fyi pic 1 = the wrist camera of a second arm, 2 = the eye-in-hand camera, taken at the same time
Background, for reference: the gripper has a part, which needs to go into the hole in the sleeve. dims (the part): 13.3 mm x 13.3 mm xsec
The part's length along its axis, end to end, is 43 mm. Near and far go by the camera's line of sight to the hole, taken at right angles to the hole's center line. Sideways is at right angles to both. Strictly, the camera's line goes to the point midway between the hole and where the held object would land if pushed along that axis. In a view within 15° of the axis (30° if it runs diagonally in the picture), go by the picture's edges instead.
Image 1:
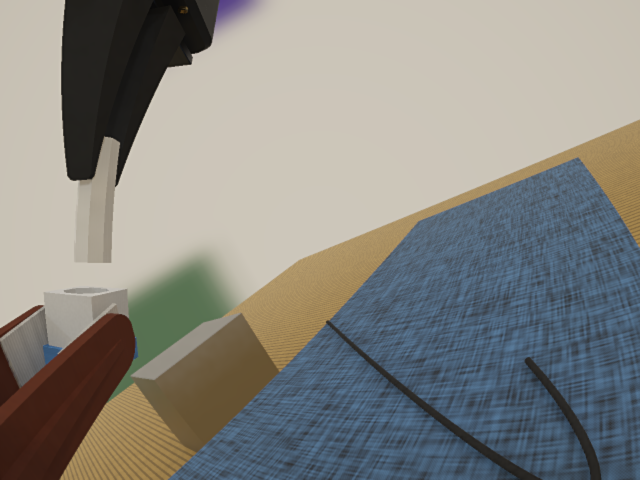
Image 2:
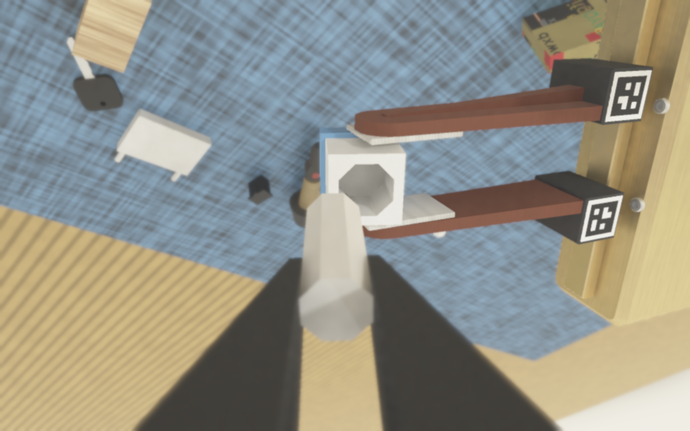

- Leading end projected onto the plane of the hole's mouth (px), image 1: [93, 286]

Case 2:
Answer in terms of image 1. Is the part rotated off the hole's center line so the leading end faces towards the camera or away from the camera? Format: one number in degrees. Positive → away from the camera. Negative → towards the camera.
-2.0

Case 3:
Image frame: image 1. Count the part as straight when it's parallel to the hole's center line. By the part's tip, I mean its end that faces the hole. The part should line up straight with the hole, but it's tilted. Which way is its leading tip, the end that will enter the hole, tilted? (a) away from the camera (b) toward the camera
b
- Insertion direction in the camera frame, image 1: [0.00, 1.00, -0.01]
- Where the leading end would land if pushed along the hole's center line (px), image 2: [331, 205]
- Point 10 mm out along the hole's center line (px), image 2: [370, 204]
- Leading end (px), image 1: [92, 262]
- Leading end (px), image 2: [333, 217]
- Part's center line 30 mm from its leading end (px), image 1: [97, 176]
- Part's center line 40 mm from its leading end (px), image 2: [336, 302]

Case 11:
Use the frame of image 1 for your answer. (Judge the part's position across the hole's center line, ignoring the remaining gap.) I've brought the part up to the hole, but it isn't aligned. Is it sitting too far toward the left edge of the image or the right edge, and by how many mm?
The right edge, 2.7 mm

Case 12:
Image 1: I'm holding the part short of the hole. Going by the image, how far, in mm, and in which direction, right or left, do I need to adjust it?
2.7 mm, left

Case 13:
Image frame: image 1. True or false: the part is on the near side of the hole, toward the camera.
False

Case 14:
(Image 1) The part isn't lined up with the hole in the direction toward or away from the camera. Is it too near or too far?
Too far
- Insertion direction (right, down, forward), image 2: [-0.08, -0.39, 0.92]
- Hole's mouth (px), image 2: [366, 190]
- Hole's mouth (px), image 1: [85, 290]

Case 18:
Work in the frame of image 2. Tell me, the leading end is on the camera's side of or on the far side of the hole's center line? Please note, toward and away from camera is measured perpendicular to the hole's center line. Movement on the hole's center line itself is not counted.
Far side

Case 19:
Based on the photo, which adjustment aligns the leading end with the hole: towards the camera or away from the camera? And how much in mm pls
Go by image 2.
Towards, 1.8 mm
